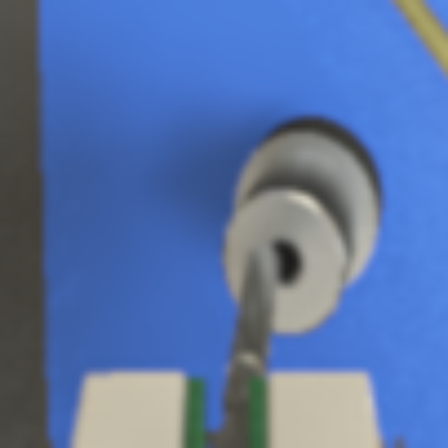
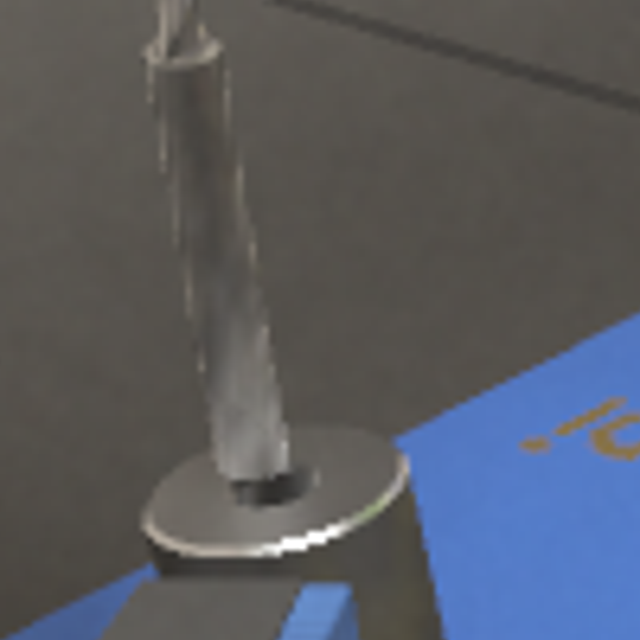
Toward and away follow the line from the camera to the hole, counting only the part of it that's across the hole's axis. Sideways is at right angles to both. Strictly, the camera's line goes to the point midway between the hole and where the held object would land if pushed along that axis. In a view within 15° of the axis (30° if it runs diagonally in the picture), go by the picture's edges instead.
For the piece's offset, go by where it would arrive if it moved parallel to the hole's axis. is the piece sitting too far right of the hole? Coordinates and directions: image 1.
no
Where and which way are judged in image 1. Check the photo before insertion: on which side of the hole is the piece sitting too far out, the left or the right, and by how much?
The left, 2.3 mm
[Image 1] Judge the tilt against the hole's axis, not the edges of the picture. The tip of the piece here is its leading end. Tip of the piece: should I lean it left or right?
Right.
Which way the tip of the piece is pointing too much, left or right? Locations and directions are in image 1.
It points too much to the left.
